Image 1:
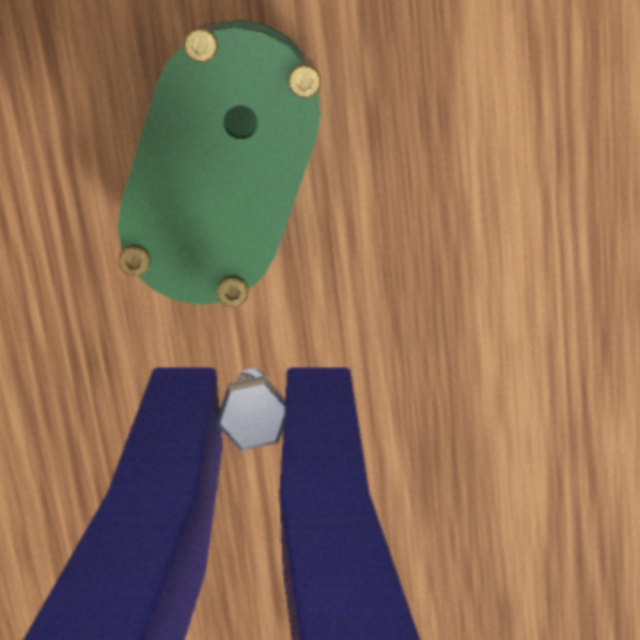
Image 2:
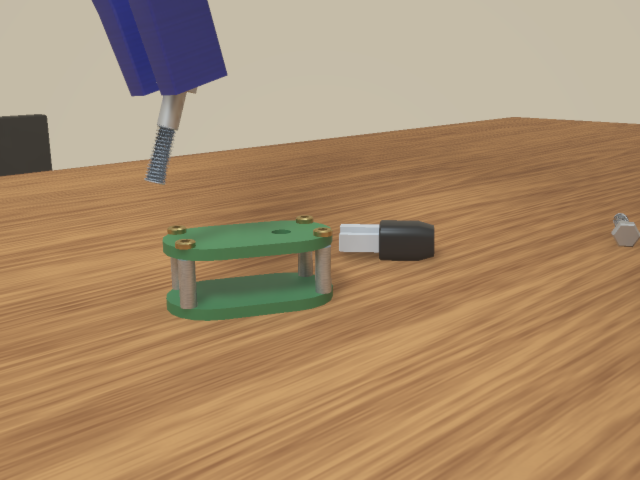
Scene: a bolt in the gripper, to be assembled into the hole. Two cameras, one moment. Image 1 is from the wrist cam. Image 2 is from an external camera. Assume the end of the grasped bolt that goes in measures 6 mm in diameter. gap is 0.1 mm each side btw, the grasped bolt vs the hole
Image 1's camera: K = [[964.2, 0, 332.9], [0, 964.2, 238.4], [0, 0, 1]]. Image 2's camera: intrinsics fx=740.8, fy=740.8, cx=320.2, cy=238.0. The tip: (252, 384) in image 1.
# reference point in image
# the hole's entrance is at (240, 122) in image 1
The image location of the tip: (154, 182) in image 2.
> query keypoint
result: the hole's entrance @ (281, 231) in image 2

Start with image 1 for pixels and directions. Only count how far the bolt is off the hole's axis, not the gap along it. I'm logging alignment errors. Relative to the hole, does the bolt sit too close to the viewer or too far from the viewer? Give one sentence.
It sits too far from the viewer.
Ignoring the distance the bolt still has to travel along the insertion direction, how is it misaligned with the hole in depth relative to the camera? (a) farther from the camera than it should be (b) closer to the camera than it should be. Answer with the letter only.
a
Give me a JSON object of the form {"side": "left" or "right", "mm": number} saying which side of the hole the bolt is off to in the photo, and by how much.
{"side": "right", "mm": 8}
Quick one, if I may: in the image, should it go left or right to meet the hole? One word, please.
left
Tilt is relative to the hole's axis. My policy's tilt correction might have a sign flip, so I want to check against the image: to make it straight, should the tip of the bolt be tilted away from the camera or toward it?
The tip should be tilted toward the camera.
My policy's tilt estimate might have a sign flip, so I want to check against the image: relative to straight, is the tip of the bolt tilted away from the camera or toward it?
The tip is tilted away from the camera.
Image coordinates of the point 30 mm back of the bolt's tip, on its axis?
(253, 415)
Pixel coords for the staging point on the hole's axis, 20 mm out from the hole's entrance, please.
(234, 143)
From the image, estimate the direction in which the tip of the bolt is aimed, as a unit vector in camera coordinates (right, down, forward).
[-0.09, 0.01, 1.00]
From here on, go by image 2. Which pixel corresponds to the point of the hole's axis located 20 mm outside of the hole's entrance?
(279, 168)
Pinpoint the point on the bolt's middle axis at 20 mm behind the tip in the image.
(171, 110)
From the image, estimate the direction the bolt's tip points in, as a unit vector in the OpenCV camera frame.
[-0.25, 0.96, 0.09]
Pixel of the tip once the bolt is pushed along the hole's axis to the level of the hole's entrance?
(159, 255)
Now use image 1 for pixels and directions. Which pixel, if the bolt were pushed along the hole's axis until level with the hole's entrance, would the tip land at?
(256, 339)
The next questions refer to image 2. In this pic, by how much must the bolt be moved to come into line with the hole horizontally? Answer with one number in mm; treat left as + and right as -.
-36 mm
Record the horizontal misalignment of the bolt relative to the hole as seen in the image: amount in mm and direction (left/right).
36 mm left
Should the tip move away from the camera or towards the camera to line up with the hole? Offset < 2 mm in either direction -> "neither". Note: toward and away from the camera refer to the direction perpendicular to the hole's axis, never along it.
Away
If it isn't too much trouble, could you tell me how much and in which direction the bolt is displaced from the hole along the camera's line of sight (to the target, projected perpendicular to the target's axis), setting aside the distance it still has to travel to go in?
22 mm toward the camera
